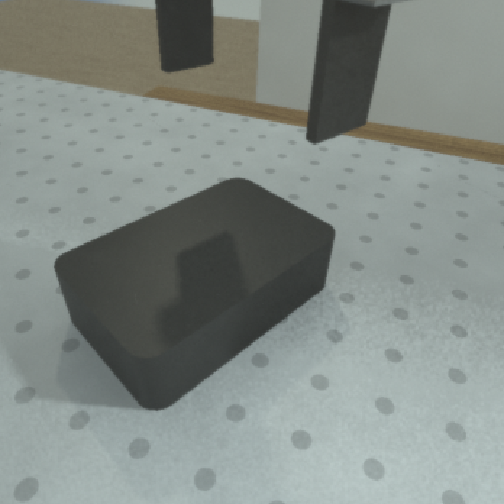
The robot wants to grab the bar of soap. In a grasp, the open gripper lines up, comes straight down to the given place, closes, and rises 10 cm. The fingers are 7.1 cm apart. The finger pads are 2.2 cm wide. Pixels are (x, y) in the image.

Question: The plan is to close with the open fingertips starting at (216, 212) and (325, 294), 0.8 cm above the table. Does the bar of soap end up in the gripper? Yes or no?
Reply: Yes
